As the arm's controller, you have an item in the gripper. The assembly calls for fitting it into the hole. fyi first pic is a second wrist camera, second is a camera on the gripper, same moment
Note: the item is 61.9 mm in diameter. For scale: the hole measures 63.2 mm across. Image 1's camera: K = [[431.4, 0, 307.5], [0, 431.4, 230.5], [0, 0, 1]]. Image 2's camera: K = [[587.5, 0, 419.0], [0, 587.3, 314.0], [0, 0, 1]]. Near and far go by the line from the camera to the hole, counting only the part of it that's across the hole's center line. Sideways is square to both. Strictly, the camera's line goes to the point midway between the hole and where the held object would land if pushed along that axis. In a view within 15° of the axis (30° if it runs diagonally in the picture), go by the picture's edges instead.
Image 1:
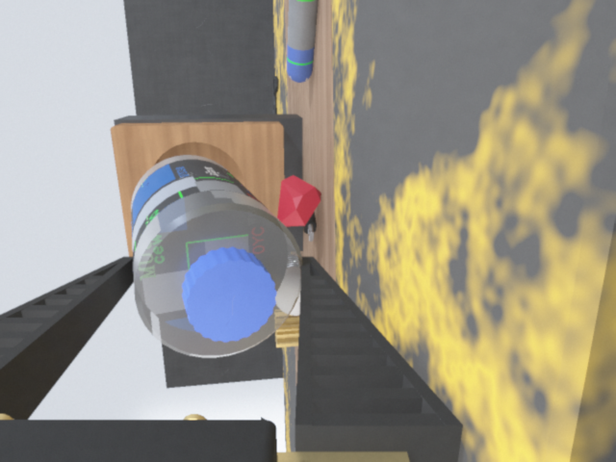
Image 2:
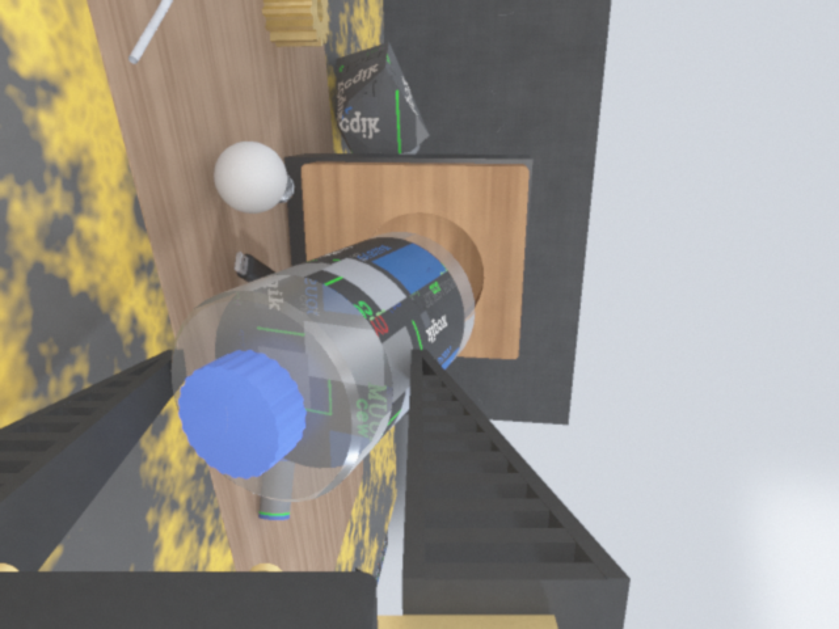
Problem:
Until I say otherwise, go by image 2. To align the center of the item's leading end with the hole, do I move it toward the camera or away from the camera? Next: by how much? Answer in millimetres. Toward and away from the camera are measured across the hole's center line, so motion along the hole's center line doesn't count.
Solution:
0 mm

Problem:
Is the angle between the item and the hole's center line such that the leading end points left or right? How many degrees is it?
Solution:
12.7 degrees right
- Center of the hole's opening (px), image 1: [197, 189]
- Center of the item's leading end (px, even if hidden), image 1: [189, 208]
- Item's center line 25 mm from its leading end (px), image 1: [195, 221]
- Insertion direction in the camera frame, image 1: [-0.14, -0.33, 0.94]
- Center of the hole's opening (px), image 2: [420, 275]
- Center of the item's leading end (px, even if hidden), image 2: [406, 303]
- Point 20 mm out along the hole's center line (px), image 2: [414, 286]
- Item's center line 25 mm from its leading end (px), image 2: [381, 320]
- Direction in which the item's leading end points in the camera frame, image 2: [0.37, -0.28, 0.89]
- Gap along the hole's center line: 46 mm
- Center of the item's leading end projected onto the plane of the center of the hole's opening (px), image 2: [420, 276]
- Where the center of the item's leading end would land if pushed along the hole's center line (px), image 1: [197, 189]

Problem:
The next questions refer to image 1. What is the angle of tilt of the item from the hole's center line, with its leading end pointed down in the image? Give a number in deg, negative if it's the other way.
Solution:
-0.8

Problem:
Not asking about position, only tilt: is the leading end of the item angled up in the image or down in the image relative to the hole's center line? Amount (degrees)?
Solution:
0.8 degrees up
